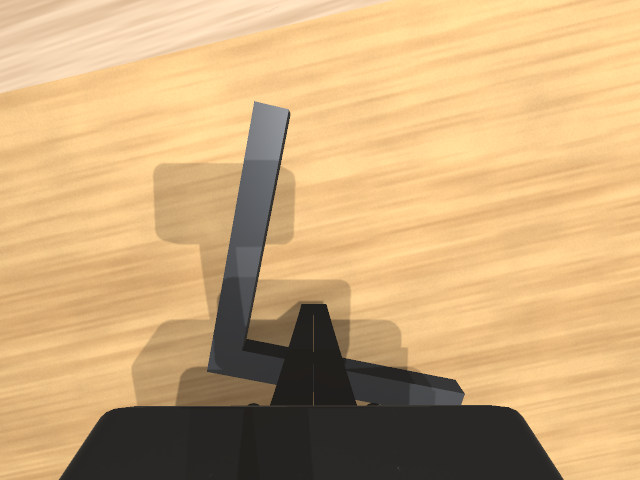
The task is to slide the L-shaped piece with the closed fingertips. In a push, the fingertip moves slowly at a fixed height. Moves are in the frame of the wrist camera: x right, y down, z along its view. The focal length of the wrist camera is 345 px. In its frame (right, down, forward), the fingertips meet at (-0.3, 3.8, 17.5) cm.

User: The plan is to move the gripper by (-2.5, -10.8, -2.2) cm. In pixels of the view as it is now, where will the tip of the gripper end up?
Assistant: (255, 81)

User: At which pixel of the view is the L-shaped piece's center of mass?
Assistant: (298, 311)

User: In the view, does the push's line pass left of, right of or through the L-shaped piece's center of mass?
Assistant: Right of it

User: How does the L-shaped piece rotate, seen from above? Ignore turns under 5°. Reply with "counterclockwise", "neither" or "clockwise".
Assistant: counterclockwise

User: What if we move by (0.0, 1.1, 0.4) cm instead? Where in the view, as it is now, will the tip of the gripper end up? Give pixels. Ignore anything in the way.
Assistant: (314, 333)

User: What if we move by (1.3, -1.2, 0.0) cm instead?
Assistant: (339, 291)
